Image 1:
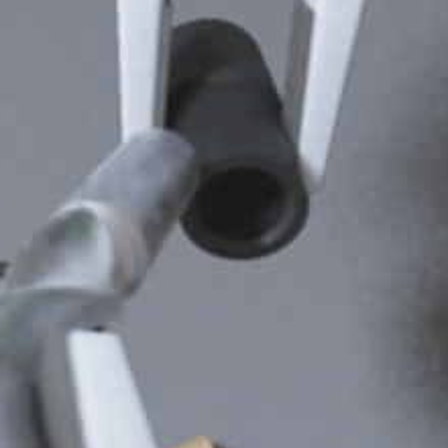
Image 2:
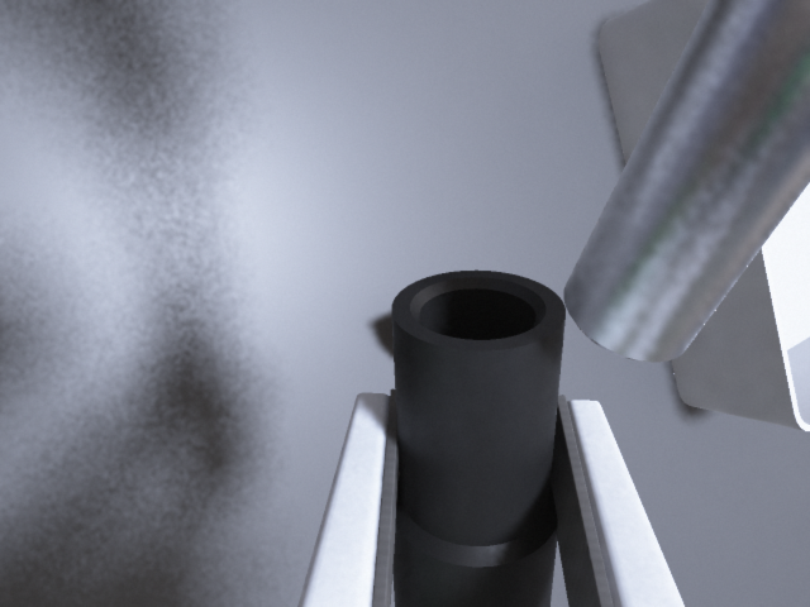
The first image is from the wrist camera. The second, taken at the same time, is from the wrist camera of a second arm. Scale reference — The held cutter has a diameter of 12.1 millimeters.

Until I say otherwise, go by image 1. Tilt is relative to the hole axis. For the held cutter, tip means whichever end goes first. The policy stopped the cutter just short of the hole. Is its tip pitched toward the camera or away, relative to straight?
Its tip is pitched away from the camera.
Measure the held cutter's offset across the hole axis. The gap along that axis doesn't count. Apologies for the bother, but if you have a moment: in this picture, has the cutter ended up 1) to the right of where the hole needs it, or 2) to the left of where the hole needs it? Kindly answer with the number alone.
2
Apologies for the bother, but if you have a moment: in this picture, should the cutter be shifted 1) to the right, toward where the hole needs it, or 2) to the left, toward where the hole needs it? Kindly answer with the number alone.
1
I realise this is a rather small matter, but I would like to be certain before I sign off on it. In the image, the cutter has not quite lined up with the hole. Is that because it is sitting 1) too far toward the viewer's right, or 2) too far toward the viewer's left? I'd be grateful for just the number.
2
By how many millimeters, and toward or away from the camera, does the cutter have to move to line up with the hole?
10.8 mm away from the camera.
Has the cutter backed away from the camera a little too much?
No
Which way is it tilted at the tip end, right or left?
right
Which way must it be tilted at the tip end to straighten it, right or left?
left
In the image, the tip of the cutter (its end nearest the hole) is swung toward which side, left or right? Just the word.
right
